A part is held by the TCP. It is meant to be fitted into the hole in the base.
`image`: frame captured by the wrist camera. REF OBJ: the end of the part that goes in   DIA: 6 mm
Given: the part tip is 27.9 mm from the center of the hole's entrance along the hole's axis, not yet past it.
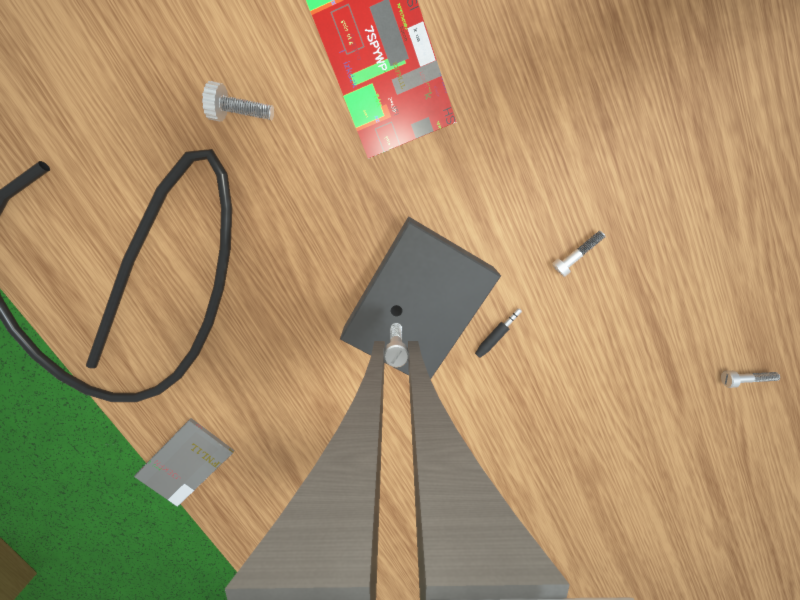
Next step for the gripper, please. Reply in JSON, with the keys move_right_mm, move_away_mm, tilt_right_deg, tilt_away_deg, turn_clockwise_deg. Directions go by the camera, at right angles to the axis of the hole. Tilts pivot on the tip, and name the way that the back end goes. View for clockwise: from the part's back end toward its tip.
{"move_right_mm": -0.1, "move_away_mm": 0.5, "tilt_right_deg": -1, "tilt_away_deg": -2, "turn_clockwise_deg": 0}
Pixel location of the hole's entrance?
(396, 310)
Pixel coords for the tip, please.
(396, 327)
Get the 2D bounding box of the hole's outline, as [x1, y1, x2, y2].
[390, 305, 402, 316]
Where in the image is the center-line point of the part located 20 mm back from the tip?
(396, 344)
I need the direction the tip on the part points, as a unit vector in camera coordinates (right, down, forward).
[-0.01, -0.34, 0.94]
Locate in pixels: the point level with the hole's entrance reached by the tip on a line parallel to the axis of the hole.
(396, 309)
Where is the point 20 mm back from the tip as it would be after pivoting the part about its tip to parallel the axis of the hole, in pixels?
(395, 343)
